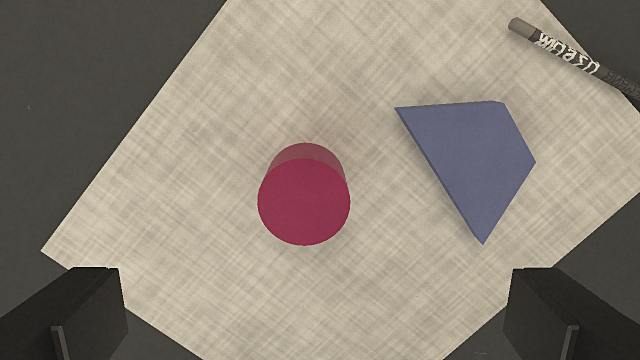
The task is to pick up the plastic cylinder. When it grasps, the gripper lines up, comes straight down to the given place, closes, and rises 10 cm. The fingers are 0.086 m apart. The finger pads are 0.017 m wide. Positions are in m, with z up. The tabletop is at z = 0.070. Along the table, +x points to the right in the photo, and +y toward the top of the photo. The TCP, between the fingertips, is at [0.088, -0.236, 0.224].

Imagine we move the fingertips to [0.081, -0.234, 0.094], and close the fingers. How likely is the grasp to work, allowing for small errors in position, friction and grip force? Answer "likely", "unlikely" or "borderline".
borderline

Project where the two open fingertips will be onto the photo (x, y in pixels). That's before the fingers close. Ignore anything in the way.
[225, 157] and [383, 157]

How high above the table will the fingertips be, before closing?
0.024 m

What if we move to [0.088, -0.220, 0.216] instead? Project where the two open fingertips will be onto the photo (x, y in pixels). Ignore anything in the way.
[131, 218] and [499, 219]

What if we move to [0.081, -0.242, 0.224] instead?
[100, 324] and [474, 324]
